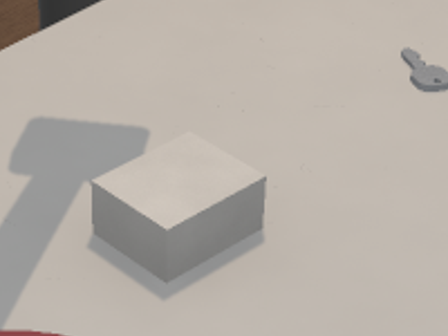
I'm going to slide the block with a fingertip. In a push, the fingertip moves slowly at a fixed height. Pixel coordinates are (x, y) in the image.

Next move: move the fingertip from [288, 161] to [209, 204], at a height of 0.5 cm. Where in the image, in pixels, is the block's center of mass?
[178, 204]

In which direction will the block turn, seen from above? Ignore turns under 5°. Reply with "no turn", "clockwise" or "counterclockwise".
no turn
